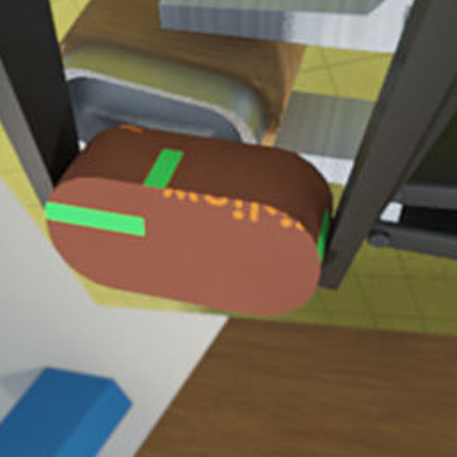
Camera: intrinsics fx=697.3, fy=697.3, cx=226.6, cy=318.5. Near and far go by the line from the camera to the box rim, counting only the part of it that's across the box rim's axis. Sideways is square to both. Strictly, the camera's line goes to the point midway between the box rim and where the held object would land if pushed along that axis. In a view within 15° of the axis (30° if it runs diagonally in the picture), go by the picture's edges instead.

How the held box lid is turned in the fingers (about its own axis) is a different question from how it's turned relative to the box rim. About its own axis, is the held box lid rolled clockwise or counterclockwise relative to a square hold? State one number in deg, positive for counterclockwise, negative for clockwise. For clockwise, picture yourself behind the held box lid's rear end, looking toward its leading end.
+7.4
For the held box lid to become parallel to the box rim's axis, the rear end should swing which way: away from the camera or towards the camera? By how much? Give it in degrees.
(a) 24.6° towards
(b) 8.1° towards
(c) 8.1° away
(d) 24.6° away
c
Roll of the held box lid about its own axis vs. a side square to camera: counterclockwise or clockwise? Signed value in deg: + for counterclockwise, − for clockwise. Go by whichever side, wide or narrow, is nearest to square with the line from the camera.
+19.9
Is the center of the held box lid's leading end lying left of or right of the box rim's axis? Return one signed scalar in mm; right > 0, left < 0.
+14.3
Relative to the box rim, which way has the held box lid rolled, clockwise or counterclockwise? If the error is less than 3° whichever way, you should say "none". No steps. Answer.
counterclockwise
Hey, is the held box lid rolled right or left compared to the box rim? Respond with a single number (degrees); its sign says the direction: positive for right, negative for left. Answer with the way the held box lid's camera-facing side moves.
-7.4
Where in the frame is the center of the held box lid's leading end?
(204, 193)
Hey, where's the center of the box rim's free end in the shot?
(149, 130)
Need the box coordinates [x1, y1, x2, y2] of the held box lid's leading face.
[82, 124, 333, 255]
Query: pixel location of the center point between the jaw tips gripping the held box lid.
(196, 235)
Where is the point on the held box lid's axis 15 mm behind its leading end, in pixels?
(181, 244)
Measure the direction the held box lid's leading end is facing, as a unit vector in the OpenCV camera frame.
[0.24, -0.70, 0.68]
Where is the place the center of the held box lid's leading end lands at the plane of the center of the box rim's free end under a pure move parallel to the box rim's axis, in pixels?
(223, 147)
